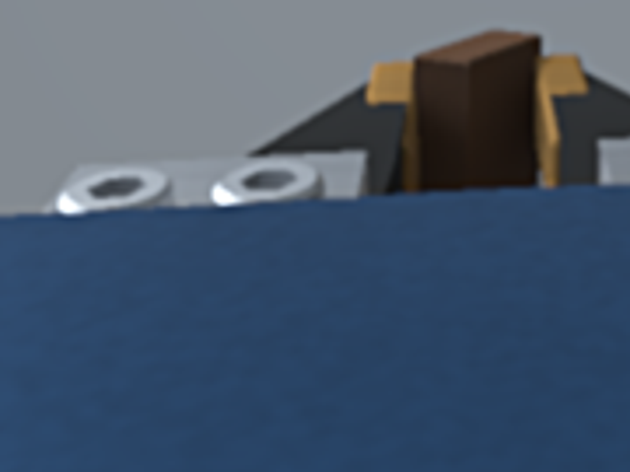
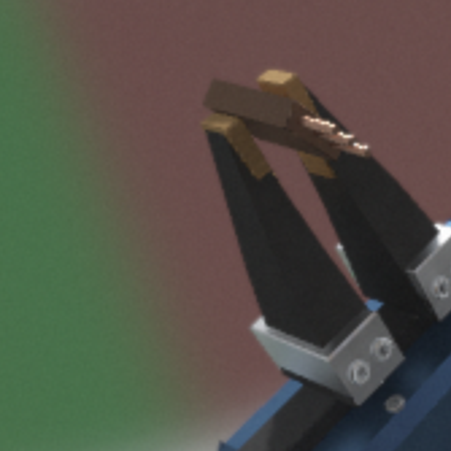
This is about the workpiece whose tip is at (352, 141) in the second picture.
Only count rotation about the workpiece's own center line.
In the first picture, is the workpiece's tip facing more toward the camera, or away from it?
away
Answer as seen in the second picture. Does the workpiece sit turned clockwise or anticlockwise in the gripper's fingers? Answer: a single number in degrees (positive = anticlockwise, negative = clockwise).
29
